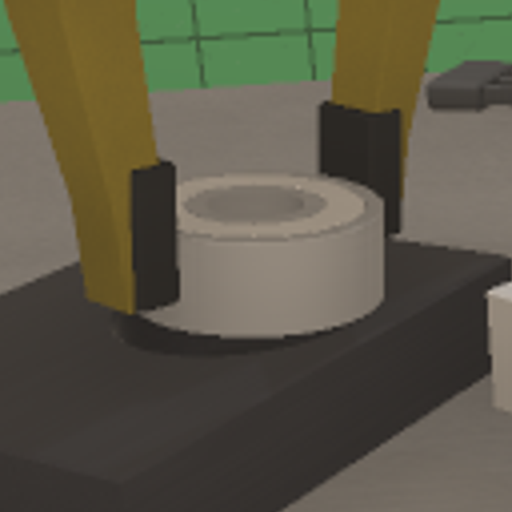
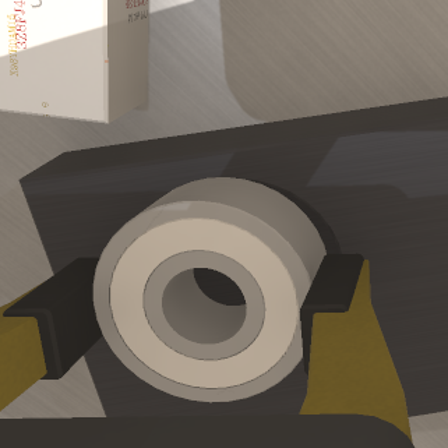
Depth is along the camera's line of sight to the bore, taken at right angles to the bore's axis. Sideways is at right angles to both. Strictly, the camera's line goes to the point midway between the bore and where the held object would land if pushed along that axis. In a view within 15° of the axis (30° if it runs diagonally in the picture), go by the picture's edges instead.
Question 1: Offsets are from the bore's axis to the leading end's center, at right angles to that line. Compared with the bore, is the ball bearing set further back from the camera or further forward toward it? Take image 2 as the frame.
Further forward

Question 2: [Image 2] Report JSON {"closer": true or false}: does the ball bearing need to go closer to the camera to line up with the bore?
{"closer": false}

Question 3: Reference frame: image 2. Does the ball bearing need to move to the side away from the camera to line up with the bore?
Yes

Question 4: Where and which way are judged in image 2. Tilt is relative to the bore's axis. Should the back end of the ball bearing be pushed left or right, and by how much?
Right, 5°

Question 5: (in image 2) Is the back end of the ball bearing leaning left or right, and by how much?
Left, 5°

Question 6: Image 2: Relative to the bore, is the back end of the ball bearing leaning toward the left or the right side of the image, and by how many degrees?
Toward the left side, 5 degrees

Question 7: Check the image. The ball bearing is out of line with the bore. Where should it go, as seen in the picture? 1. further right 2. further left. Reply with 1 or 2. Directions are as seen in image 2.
1

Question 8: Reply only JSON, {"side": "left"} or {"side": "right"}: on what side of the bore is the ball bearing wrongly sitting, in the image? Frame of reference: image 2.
{"side": "left"}

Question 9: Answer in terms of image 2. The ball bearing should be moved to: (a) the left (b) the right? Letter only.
b
